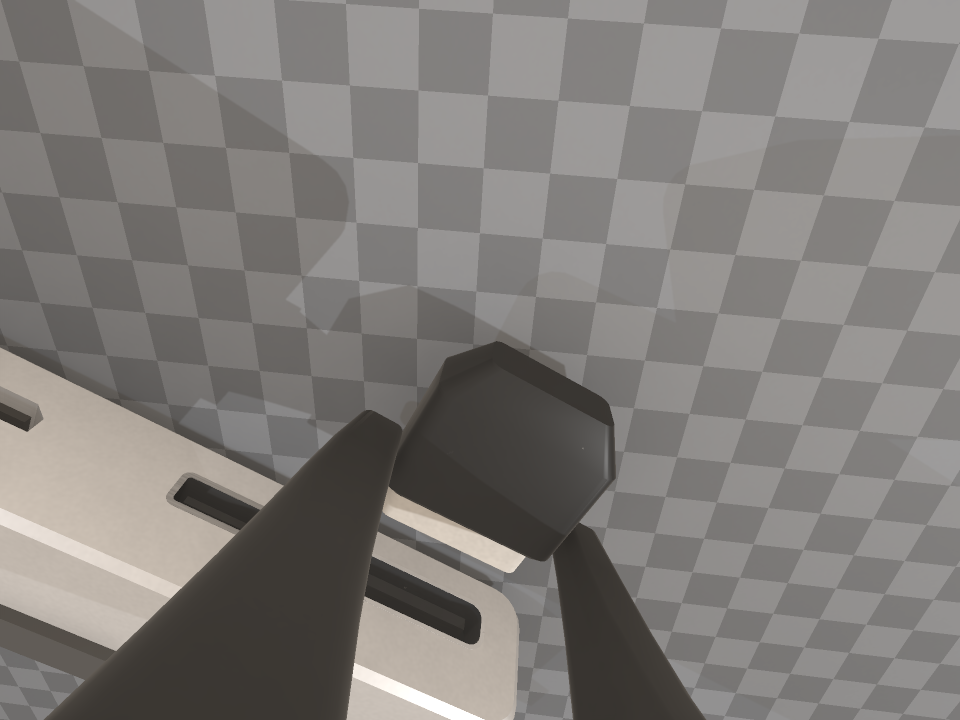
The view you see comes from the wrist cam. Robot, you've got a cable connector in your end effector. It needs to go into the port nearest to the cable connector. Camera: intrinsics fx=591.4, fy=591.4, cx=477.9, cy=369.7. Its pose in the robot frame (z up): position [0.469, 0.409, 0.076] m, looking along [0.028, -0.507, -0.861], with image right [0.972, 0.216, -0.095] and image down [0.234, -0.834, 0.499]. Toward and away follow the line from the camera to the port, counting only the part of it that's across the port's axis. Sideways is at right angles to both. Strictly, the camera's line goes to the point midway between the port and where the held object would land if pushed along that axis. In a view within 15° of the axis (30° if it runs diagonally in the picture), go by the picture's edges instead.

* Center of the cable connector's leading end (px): (449, 529)
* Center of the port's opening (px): (418, 599)
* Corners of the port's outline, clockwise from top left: (360, 550), (482, 609), (478, 649), (347, 588)
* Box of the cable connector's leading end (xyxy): [376, 482, 515, 578]
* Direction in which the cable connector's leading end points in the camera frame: [-0.49, 0.77, 0.41]
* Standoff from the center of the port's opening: 16.0 mm
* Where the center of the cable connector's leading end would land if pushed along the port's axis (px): (402, 587)
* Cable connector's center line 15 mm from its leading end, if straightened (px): (501, 466)
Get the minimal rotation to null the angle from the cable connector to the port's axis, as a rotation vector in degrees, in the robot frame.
[4, -1, -2]
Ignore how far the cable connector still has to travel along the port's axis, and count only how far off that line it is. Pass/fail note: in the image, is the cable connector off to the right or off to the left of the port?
Off to the left
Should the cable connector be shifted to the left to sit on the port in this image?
No
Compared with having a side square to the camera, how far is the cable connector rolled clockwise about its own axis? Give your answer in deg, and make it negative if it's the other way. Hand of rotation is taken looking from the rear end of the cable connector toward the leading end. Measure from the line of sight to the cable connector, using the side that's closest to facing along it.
-17
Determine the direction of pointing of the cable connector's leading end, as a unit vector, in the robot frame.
[-0.28, -0.96, 0.08]
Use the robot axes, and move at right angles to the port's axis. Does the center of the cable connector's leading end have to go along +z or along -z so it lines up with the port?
+z
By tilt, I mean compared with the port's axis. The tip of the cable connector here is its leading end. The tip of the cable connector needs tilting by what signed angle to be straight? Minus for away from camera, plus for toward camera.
-3°
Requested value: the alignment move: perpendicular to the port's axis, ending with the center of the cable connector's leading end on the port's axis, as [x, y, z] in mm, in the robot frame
[3.1, -1.0, 0.8]
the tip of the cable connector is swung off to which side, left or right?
right
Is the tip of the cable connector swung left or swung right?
It's swung right.
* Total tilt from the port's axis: 5°
